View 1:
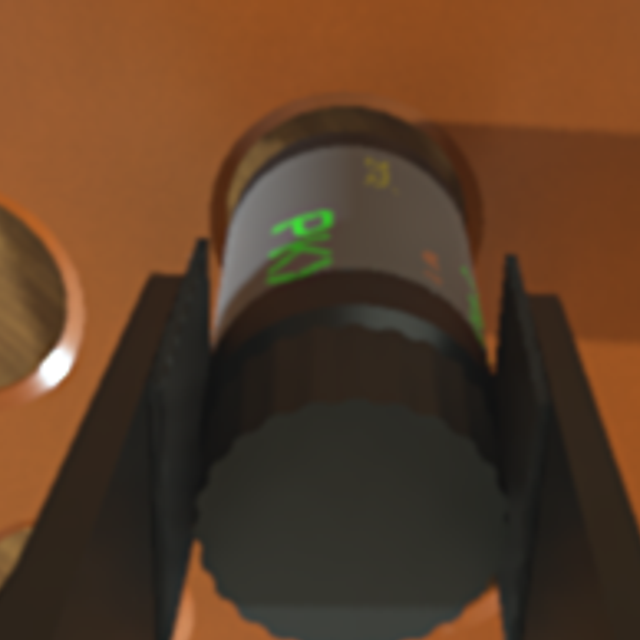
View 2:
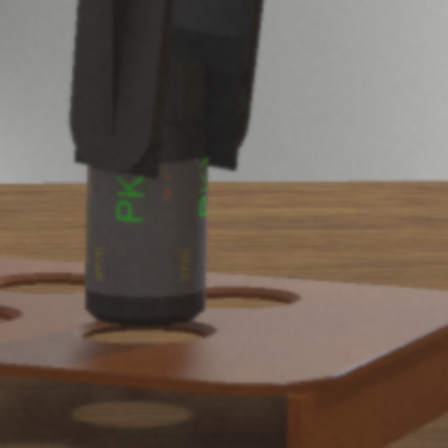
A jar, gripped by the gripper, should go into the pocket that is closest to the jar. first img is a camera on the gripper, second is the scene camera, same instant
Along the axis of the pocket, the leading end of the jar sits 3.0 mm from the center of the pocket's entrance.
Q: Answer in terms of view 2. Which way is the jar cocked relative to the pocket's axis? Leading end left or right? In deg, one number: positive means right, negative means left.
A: 0
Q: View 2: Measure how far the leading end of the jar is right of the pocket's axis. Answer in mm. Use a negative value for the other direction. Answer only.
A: 0.0
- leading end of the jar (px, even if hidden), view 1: [347, 236]
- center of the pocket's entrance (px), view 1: [347, 225]
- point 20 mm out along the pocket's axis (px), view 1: [349, 304]
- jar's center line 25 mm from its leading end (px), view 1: [349, 341]
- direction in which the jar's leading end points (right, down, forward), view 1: [-0.07, -0.55, 0.83]
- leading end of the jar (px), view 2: [145, 317]
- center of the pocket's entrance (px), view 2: [145, 330]
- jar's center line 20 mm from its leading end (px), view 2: [146, 227]
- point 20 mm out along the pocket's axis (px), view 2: [146, 240]
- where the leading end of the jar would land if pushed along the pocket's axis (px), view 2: [144, 330]
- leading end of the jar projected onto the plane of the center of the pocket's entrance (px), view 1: [347, 225]
